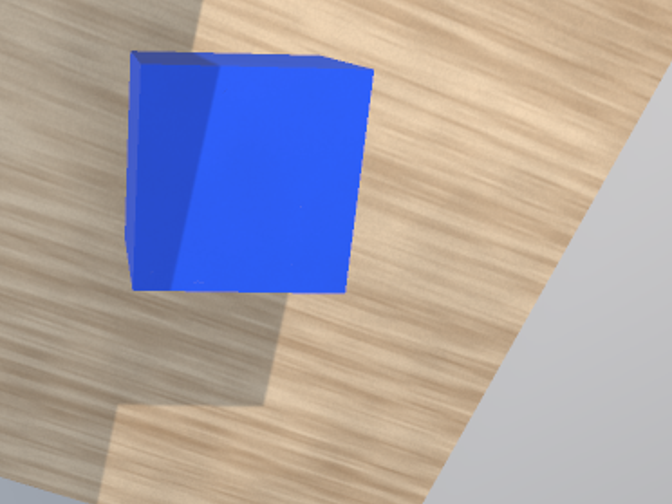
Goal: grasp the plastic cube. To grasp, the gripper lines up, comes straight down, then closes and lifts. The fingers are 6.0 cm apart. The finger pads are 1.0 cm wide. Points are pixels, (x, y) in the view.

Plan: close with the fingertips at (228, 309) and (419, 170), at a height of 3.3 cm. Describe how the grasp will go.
It slips out as the fingers close.
